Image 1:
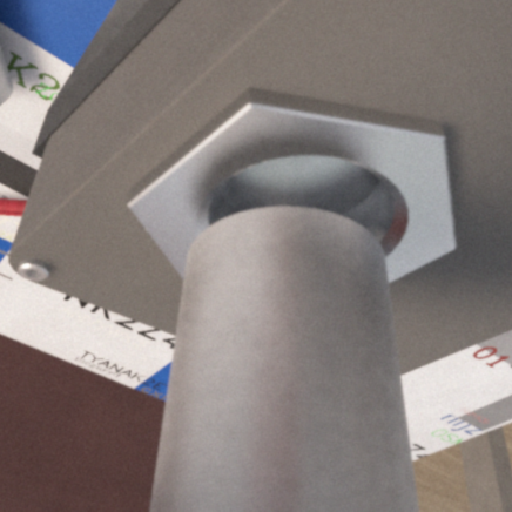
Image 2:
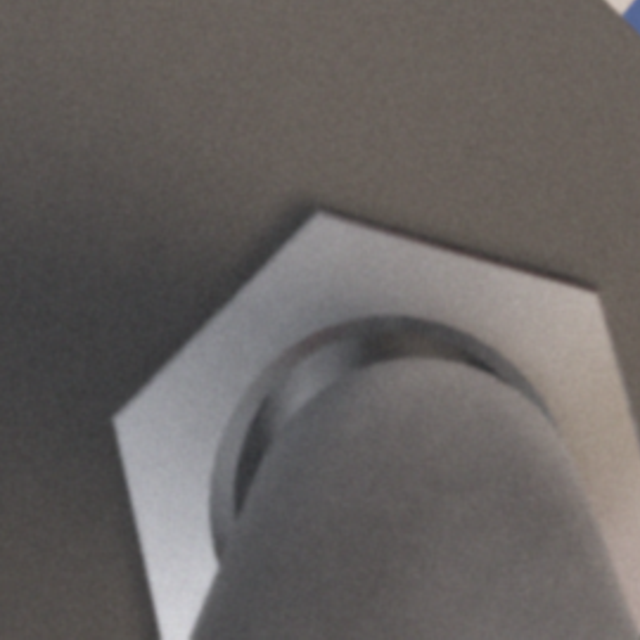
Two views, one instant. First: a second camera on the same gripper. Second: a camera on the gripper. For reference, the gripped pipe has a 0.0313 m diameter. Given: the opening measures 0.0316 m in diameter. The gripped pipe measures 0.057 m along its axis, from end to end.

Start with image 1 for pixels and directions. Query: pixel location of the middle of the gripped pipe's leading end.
(286, 269)

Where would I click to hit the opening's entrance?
(302, 229)

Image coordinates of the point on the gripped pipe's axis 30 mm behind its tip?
(285, 477)

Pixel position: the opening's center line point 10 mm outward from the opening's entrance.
(306, 281)

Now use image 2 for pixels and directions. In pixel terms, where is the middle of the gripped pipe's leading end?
(418, 538)

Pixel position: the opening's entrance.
(391, 505)

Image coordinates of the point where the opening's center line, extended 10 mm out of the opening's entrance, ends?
(382, 547)

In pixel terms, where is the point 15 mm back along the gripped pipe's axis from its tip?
(416, 616)

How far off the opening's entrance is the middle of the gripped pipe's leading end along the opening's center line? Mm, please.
7.7 mm

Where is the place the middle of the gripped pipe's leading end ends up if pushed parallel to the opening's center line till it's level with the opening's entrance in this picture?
(422, 506)

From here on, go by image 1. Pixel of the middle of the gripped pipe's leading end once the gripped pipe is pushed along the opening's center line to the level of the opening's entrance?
(284, 229)

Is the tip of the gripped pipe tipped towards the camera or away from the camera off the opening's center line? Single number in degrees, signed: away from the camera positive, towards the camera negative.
0

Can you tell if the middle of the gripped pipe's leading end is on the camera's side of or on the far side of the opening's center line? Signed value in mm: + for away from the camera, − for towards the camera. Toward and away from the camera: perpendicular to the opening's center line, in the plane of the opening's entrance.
-0.2

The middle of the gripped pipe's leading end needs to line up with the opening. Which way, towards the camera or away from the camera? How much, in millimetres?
Away, 0.2 mm

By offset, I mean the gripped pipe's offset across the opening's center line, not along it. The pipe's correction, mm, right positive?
3.0 mm

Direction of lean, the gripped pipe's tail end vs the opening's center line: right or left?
Left

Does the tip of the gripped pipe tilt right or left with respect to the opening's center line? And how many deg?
Right, 3°

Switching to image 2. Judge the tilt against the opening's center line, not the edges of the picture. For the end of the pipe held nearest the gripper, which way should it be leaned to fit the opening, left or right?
left

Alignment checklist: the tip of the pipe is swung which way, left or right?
left
